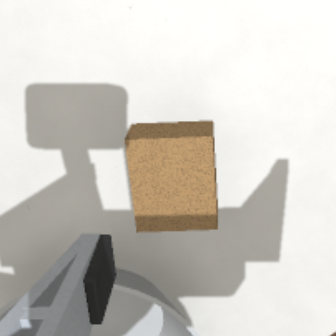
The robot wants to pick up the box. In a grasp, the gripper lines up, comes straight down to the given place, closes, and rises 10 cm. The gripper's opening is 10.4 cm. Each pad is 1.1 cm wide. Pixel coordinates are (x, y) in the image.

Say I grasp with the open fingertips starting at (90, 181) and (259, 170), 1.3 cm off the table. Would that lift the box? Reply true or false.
true
